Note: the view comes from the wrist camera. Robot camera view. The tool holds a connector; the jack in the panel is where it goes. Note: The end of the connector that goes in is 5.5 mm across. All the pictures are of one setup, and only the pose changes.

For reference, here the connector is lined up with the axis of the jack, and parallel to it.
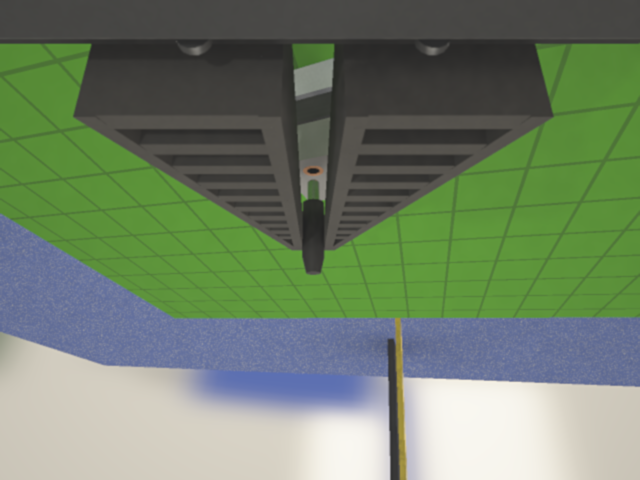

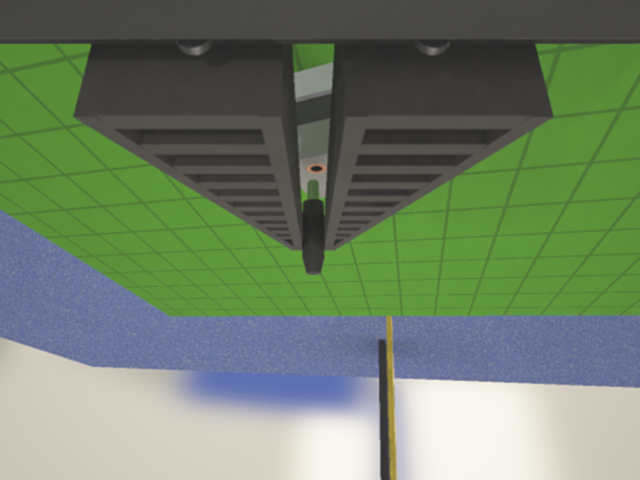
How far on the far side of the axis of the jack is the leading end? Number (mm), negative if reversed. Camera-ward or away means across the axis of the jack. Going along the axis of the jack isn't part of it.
-6.1
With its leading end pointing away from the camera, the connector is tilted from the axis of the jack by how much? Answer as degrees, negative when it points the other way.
0
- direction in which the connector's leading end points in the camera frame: [0.00, -0.95, 0.32]

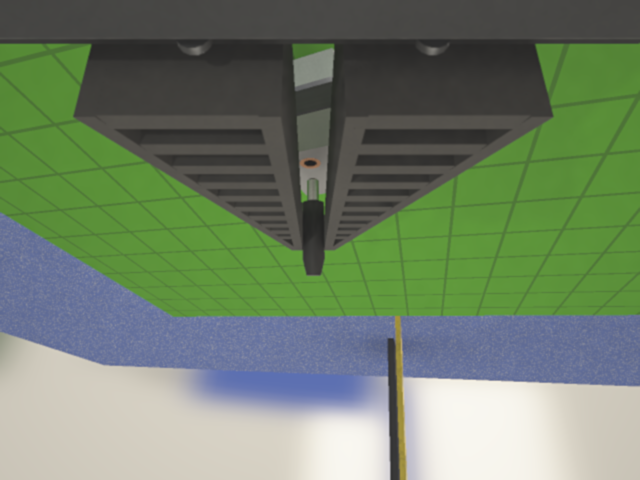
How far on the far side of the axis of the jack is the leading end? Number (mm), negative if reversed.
0.1
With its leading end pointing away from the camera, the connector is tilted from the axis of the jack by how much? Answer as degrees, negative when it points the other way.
-8
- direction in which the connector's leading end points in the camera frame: [-0.01, -0.98, 0.19]

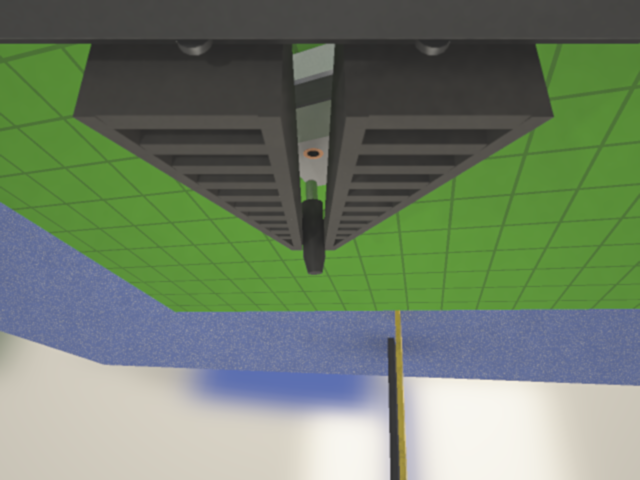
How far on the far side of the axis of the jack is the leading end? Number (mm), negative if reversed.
0.6
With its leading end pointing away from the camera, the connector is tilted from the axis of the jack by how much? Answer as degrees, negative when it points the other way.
0
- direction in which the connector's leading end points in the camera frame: [-0.04, -0.95, 0.32]

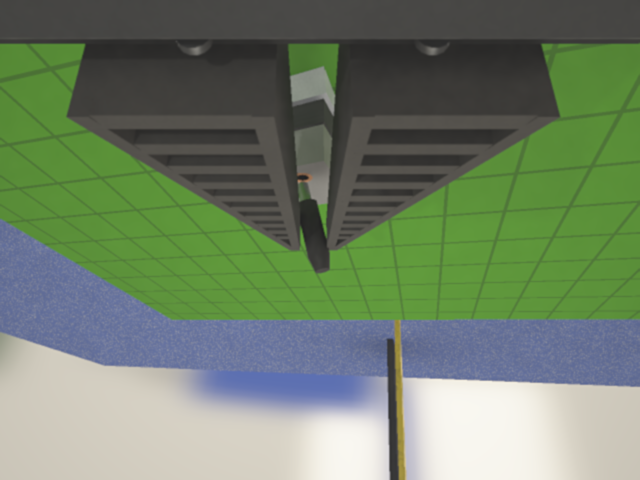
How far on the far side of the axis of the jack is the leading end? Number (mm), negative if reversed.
-1.6
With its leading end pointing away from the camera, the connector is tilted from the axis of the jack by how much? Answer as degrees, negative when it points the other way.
5
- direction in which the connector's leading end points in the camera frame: [-0.21, -0.90, 0.38]

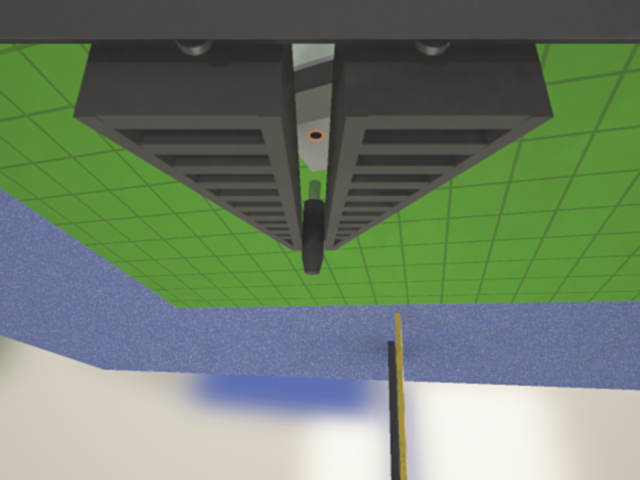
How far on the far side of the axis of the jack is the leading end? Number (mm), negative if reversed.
-1.9
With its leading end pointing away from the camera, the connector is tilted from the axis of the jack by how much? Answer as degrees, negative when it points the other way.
-1
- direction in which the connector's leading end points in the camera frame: [0.03, -0.95, 0.31]

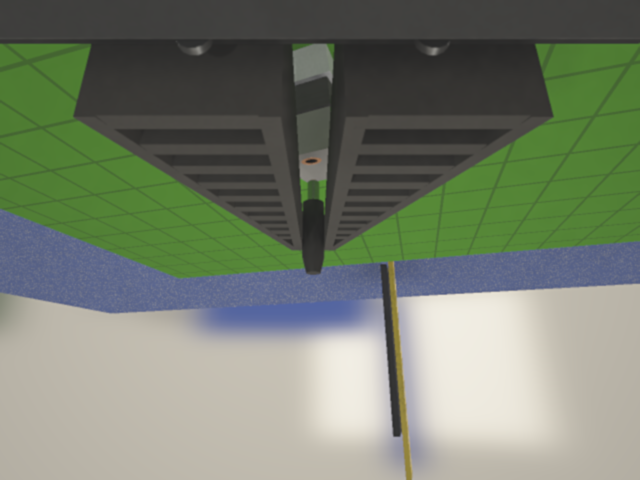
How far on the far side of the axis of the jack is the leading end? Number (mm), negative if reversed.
-2.0
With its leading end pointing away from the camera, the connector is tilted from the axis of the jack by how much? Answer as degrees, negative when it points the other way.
11
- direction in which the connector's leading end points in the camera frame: [0.00, -0.95, 0.32]

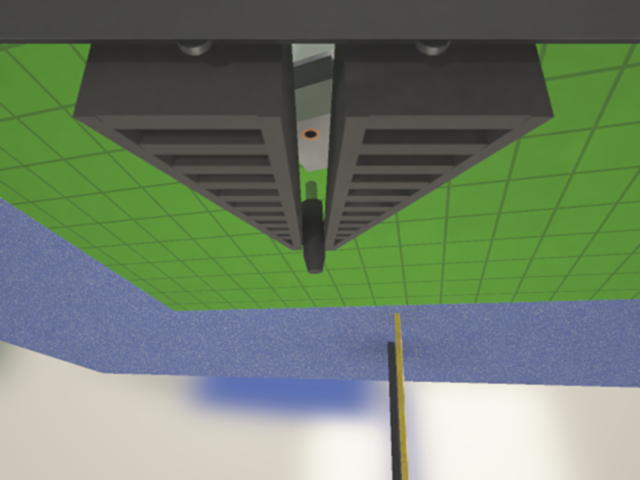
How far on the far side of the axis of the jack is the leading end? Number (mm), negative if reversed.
3.6
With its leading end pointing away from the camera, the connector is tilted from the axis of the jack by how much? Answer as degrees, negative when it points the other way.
3
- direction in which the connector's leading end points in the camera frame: [-0.04, -0.92, 0.38]
